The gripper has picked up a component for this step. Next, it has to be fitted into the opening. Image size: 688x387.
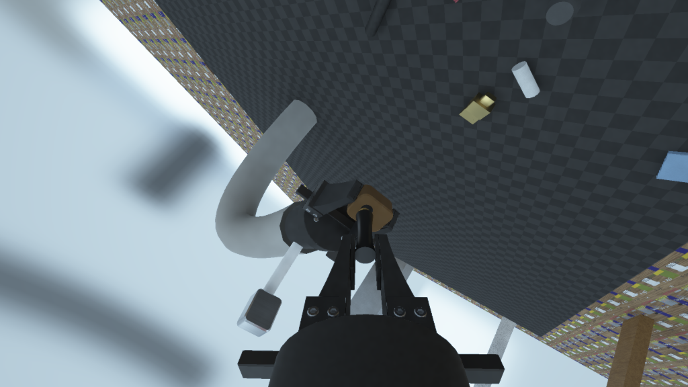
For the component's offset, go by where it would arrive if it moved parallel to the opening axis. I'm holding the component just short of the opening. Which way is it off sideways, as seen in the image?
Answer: Left.
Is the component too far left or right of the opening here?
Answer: left
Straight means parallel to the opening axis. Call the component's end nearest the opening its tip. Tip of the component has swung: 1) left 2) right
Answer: 1
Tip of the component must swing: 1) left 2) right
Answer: 2
